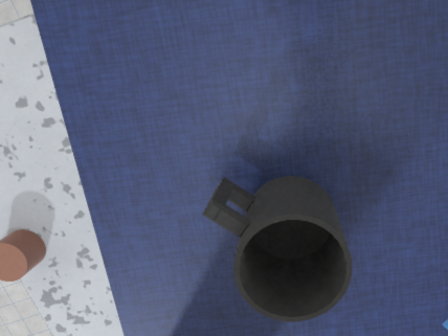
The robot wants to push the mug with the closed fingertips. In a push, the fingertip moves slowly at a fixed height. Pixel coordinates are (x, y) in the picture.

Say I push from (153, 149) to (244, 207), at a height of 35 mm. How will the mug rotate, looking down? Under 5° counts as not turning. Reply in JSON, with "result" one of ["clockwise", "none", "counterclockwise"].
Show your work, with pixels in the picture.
In the picture, it goes mostly right.
The center of mass is at (284, 233).
The push's line passes through the center of mass.
Pushing right, through the center of mass, slides it with almost no turn.
Answer: {"result": "none"}
